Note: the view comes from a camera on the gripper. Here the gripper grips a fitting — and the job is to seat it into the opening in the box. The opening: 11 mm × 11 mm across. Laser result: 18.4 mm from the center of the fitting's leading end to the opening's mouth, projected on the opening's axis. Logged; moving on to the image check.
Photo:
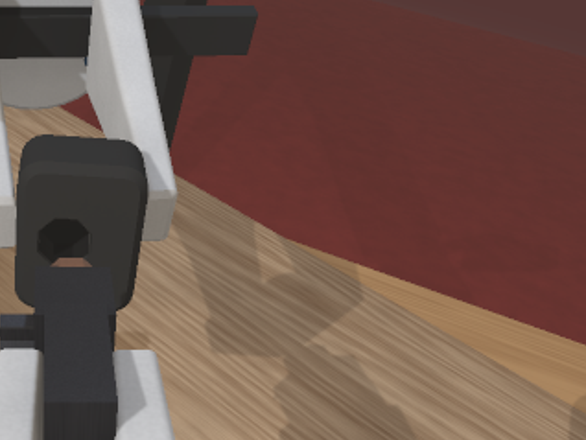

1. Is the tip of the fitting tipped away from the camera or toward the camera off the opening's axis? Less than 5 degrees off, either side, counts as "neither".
neither

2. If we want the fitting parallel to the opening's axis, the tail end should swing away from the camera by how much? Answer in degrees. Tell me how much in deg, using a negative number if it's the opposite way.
3

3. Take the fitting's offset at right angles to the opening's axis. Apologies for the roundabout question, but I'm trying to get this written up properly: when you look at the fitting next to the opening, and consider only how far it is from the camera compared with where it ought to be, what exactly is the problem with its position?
It's too close to the camera

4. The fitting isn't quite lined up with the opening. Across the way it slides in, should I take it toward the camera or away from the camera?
away

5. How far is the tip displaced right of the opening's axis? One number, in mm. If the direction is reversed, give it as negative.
1

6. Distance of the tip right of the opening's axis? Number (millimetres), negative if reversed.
1

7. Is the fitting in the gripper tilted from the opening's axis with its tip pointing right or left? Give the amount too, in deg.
Left, 1 degree

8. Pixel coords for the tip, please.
(70,281)

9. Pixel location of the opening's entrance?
(64,243)

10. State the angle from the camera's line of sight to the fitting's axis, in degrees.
29 degrees

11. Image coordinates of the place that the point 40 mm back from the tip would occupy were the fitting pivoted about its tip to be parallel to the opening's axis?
(69,421)

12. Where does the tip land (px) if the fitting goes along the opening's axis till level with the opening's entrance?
(71,235)
